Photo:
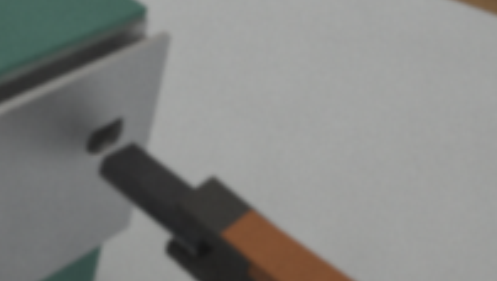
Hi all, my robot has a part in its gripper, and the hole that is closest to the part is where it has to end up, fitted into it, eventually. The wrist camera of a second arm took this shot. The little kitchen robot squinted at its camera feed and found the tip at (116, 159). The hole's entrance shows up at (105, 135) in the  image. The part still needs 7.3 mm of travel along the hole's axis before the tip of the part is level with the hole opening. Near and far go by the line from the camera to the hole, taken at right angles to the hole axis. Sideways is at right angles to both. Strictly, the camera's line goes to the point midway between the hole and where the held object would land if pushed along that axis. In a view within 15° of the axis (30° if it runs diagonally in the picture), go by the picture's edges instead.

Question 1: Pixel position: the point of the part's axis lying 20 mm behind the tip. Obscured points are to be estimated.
(169, 201)
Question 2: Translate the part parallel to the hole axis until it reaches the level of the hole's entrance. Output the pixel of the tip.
(98, 144)
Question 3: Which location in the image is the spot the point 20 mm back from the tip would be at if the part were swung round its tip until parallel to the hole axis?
(169, 202)
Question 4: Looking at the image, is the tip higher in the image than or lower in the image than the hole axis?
Lower
